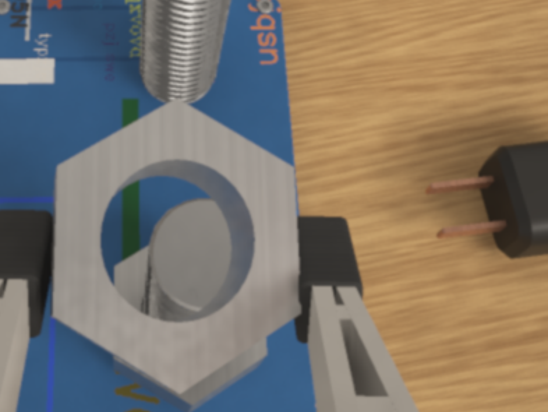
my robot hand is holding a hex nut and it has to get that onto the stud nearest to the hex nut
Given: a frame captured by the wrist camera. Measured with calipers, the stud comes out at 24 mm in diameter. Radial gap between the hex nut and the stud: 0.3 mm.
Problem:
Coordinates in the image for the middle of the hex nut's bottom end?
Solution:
(162, 247)
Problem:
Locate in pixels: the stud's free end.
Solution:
(206, 252)
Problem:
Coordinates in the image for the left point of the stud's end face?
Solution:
(153, 252)
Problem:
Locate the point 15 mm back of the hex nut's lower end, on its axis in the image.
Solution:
(173, 241)
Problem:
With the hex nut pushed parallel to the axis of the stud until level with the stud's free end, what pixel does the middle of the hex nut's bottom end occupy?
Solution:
(156, 286)
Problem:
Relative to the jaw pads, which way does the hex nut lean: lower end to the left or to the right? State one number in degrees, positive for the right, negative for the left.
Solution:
-7
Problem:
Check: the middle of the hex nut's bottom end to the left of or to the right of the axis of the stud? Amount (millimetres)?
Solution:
left, 10.0 mm
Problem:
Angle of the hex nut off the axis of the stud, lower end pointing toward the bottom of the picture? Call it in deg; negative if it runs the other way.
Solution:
-10
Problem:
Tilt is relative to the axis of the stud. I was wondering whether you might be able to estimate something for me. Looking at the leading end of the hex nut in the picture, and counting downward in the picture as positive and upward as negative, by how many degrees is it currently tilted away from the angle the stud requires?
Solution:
-10°
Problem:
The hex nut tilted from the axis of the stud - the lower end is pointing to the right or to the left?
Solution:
left
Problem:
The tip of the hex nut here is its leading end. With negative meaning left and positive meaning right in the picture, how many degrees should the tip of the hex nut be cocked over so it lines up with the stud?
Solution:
5°
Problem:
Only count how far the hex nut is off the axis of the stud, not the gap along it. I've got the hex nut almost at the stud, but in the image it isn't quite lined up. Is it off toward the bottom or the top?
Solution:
bottom
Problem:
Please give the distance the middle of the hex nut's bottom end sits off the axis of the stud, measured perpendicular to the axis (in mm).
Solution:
12.1 mm
